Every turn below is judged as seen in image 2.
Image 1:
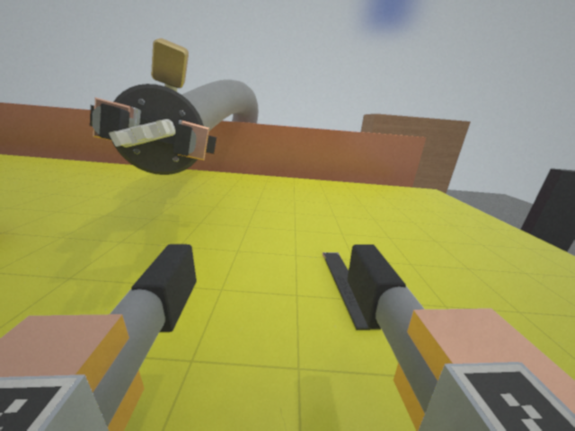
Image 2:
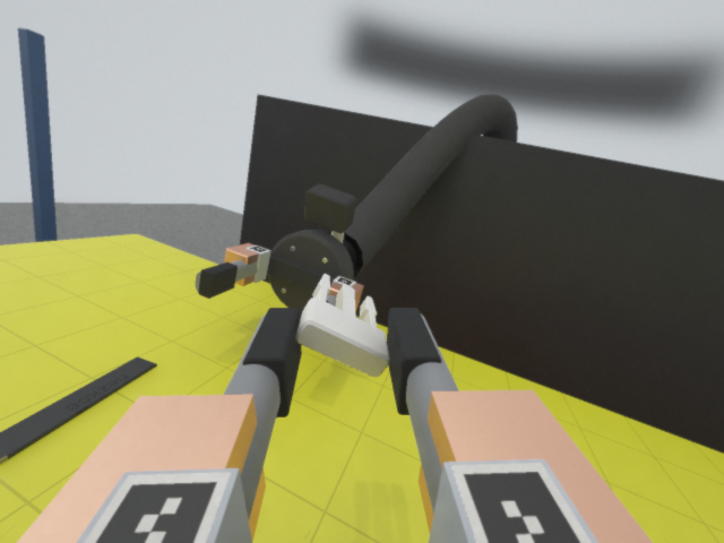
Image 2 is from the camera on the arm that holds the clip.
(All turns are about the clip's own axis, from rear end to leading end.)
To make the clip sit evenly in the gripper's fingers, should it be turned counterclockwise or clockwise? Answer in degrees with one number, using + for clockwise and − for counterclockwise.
-29
